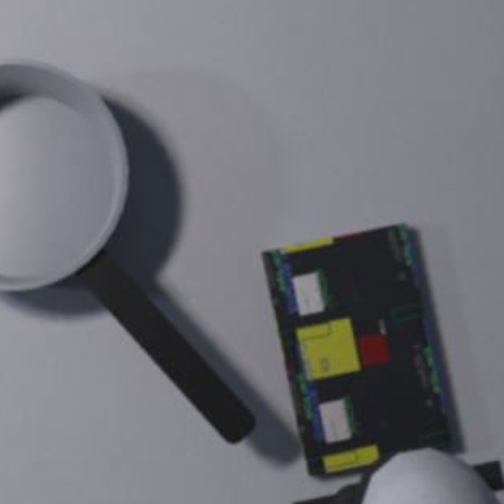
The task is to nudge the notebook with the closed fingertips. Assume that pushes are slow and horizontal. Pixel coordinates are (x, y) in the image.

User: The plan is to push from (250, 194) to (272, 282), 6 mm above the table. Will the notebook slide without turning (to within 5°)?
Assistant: No.
